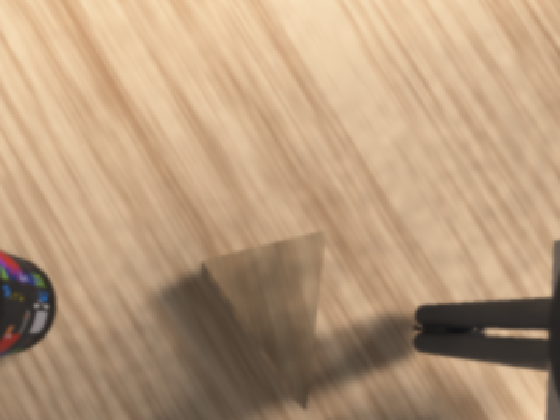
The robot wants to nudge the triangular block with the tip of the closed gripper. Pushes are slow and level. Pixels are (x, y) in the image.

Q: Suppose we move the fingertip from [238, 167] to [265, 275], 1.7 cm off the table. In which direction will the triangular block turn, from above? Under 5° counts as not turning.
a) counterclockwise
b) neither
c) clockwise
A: b
